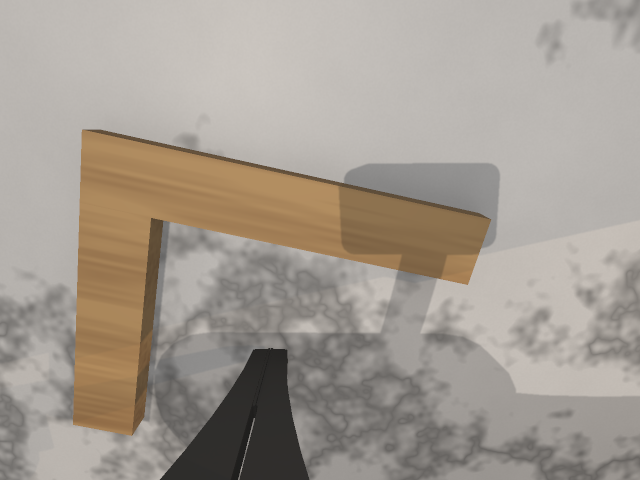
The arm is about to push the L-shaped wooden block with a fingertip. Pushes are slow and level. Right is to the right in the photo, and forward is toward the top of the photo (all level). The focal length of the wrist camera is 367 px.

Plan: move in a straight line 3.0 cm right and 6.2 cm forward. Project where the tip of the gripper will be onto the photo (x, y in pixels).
(353, 192)

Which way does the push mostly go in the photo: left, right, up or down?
up

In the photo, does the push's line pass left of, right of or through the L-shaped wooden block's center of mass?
Right of it

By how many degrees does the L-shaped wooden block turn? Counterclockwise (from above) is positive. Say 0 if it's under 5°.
16
